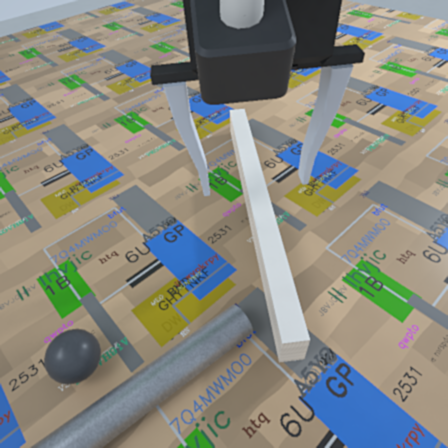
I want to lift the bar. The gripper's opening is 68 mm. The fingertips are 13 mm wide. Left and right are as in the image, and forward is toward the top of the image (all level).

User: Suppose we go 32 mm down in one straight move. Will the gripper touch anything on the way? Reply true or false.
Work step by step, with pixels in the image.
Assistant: Path of the gripper's tip: (255, 184) to (254, 214)
Height above the table: 53 mm to 21 mm
Nothing is in the way.
Answer: false
